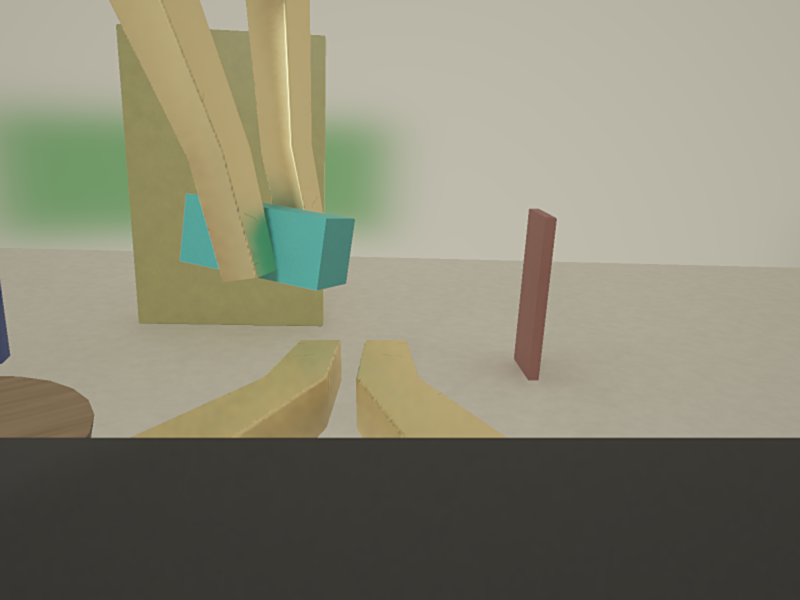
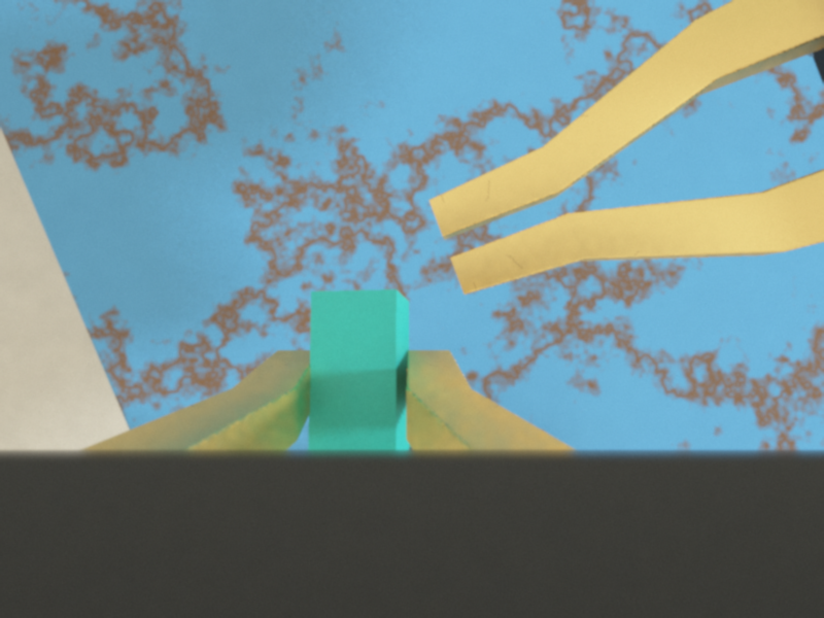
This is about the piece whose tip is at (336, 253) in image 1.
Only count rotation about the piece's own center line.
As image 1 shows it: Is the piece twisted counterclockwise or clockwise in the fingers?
Clockwise
